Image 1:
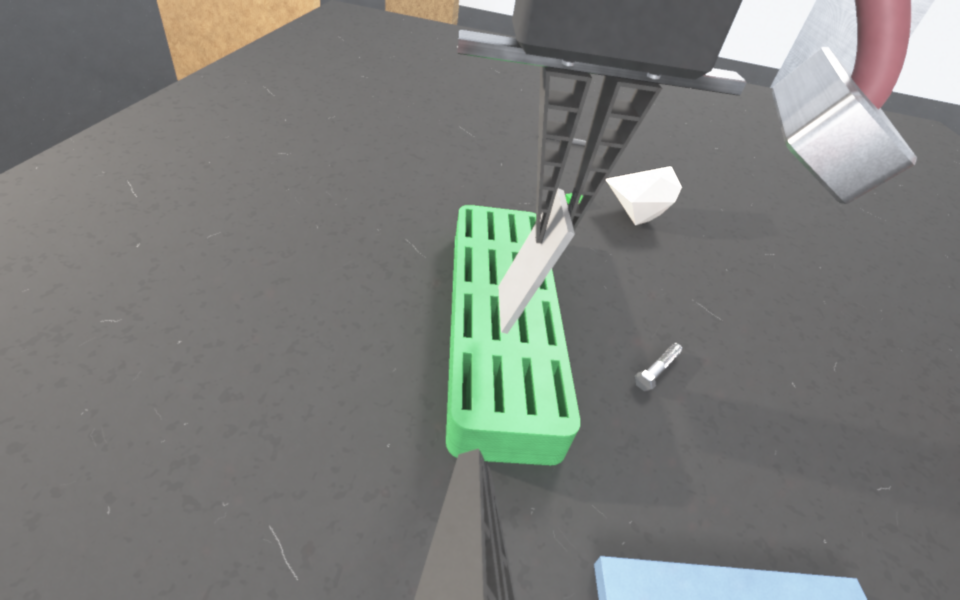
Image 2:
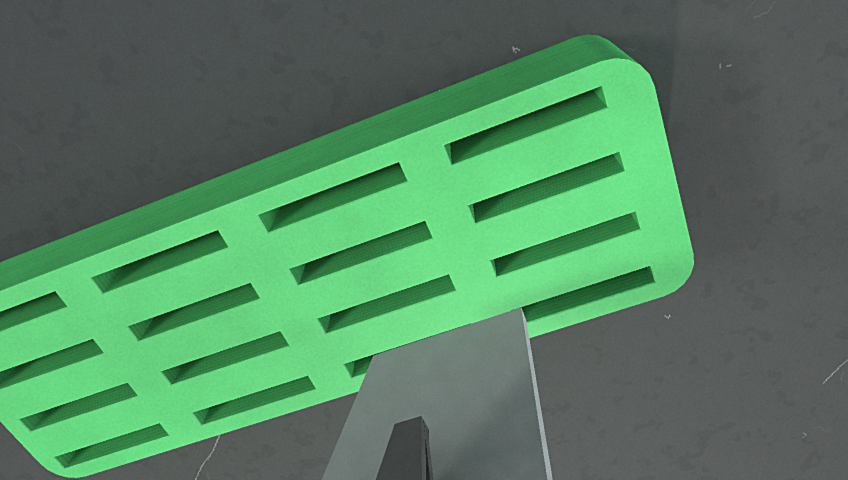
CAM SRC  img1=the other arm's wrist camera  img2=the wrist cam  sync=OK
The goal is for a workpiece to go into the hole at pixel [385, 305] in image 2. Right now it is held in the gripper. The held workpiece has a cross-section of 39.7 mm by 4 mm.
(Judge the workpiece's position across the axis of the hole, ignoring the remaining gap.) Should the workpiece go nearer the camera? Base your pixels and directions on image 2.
No

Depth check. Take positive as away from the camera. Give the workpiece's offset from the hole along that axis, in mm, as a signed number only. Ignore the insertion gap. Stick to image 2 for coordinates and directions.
-7

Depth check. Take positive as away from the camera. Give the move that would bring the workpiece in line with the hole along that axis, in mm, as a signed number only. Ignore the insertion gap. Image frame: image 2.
+7

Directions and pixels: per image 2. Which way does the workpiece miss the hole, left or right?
right

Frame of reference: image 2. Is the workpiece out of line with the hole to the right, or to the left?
right

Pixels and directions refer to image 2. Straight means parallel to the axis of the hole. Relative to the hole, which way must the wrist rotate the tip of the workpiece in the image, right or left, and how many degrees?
Left, 5 degrees

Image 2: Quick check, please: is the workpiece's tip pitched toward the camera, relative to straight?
No

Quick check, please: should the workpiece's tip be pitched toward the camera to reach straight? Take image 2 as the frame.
Yes
